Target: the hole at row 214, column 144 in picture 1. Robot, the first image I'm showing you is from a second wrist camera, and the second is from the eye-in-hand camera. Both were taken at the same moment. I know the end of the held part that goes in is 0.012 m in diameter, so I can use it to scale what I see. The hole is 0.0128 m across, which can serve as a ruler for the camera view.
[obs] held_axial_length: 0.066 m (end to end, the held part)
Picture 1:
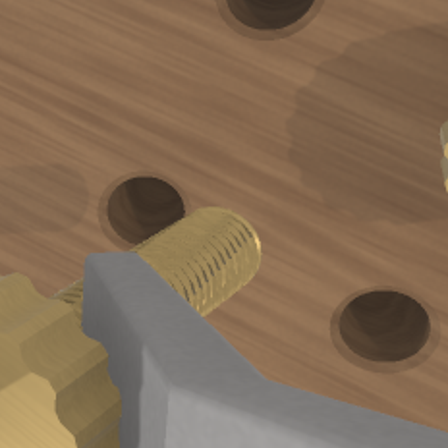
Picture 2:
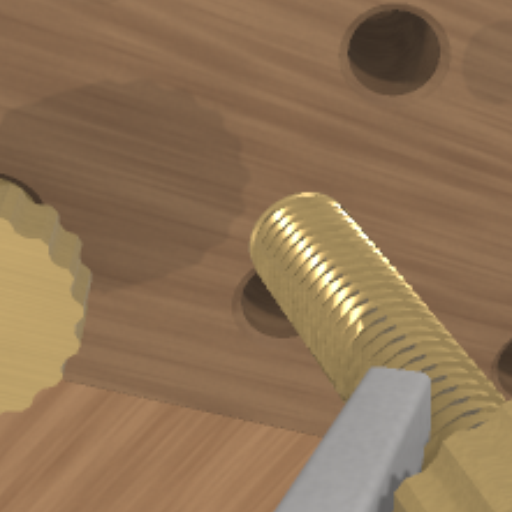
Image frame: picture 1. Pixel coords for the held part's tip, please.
(218, 248)

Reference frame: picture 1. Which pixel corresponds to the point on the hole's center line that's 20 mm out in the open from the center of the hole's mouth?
(122, 256)

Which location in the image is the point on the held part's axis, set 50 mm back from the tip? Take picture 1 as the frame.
(23, 381)

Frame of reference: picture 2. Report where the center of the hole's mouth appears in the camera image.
(395, 56)

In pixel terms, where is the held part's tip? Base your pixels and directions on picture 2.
(299, 237)

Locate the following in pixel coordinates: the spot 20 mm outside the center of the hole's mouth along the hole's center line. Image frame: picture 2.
(413, 105)

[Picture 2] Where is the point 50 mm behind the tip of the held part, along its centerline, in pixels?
(492, 495)

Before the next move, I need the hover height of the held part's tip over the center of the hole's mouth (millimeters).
36.4 mm

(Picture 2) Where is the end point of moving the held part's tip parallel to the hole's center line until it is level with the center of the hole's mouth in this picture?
(288, 123)

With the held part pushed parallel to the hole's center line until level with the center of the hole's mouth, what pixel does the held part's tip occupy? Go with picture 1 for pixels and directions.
(243, 168)

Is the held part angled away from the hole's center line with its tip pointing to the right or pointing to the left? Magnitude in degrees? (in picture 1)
Right, 16°

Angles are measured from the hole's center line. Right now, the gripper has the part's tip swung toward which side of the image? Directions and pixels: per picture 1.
Right

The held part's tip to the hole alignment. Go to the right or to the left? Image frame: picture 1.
Left

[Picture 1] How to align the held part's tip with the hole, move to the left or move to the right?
Left

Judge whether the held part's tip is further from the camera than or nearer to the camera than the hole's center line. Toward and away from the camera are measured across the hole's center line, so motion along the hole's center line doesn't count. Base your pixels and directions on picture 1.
Nearer

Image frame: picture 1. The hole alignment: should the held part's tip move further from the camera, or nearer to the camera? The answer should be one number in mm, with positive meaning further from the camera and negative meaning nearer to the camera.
+13.0

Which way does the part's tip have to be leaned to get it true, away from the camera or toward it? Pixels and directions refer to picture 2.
Away

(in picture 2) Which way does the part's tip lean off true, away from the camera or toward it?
Toward
